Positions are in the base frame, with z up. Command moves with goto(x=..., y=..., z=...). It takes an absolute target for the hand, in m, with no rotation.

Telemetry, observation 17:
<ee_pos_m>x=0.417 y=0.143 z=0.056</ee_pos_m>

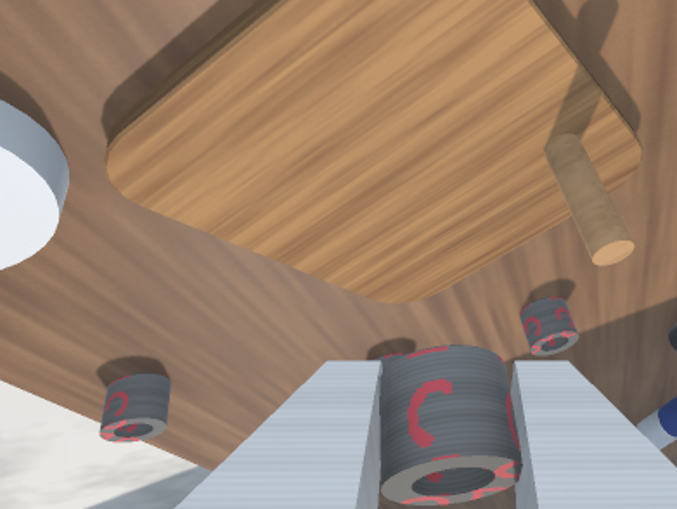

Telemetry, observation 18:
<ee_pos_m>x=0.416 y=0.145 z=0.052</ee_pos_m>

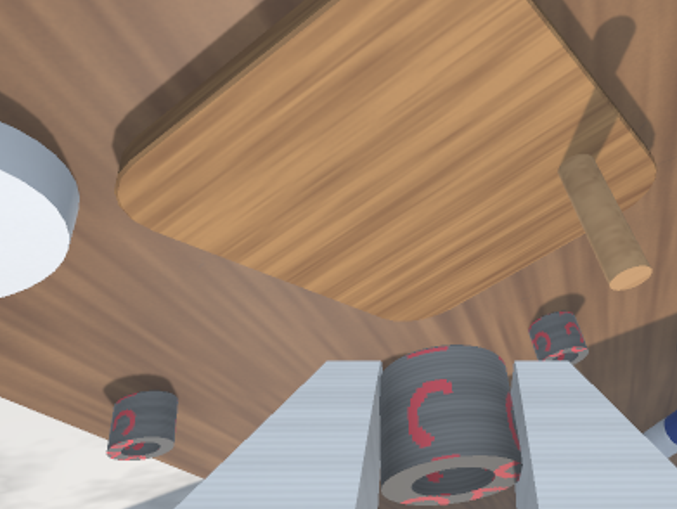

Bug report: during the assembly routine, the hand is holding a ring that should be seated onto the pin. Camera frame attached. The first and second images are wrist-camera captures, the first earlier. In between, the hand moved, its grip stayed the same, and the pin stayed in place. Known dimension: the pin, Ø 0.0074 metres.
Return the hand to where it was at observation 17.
goto(x=0.417, y=0.143, z=0.056)
